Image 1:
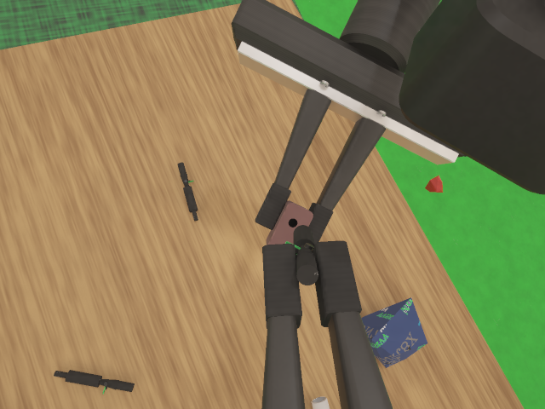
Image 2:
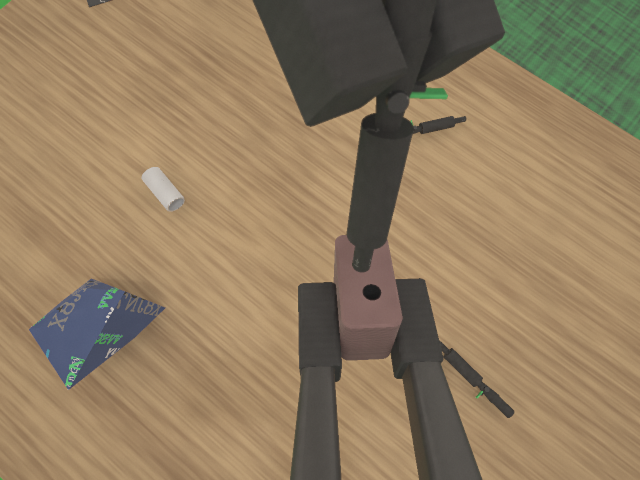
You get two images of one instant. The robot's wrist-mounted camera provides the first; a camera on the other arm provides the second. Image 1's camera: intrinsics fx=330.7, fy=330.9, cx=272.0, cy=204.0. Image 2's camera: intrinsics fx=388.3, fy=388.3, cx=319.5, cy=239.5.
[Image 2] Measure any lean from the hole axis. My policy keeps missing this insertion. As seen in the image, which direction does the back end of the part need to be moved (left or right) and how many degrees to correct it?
Left, 2 degrees
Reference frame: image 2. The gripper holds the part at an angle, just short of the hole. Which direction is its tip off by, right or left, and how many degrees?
Left, 2 degrees
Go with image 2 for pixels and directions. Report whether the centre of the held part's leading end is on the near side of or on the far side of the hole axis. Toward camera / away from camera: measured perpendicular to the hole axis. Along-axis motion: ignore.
near side
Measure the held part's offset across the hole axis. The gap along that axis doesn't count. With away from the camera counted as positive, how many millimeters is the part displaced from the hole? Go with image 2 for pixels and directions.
-0.9 mm
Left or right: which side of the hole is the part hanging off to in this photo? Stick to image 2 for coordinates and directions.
left
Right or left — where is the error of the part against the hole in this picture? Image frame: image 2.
Left
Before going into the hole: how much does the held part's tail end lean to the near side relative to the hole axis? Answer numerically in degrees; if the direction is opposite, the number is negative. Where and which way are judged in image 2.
-7
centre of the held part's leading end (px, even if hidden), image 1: (302, 229)
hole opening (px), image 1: (292, 222)
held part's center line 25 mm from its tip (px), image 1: (303, 243)
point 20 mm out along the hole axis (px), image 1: (297, 228)
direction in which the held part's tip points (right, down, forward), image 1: [0.06, -0.14, 0.99]
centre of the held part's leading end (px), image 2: (361, 265)
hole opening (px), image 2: (371, 292)
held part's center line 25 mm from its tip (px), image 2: (378, 174)
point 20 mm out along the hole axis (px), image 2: (381, 243)
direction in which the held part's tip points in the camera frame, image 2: [-0.05, 0.69, 0.72]
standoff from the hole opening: 12.0 mm
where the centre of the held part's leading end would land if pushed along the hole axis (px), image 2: (357, 292)
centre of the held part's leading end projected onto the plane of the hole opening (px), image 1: (299, 226)
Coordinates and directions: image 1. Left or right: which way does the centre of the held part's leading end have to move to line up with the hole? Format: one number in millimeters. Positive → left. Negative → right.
+3.2
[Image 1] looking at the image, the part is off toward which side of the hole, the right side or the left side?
the right side
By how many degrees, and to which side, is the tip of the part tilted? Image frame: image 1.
6° to the right
